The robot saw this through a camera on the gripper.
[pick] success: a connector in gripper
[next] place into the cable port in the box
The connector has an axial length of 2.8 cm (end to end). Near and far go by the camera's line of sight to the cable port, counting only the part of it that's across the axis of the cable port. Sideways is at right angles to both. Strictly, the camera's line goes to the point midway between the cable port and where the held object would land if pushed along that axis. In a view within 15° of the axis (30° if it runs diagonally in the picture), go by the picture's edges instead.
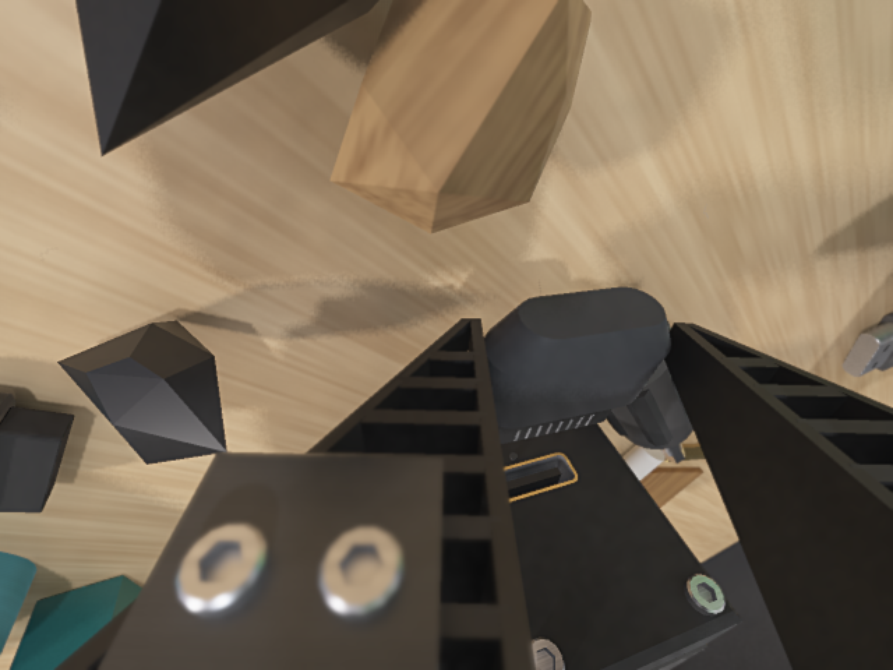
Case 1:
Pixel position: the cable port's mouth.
[524, 479]

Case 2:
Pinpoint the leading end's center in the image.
[542, 418]

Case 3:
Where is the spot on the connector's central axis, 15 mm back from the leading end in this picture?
[566, 367]

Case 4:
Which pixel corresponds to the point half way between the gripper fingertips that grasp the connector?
[573, 335]

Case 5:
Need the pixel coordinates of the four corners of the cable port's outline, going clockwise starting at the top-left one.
[471, 479], [562, 453], [577, 478], [482, 507]

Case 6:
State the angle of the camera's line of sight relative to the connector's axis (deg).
38

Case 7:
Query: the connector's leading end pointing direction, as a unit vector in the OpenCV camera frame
[-0.09, 0.71, 0.70]

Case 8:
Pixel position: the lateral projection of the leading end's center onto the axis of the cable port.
[545, 404]

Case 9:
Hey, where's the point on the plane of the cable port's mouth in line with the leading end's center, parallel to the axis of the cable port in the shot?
[521, 492]

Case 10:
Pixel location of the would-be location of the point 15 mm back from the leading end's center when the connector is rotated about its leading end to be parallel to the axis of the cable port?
[558, 361]

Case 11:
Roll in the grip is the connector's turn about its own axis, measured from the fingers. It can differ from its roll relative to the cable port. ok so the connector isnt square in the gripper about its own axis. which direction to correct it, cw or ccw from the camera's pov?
cw

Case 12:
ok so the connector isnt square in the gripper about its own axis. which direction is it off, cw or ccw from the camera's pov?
ccw

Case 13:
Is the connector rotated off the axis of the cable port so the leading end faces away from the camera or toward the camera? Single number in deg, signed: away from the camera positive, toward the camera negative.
3

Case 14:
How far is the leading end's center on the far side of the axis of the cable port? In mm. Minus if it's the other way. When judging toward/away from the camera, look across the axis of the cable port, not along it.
-3.7

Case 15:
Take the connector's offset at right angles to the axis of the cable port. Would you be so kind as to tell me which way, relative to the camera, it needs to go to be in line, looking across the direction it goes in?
Away from the camera
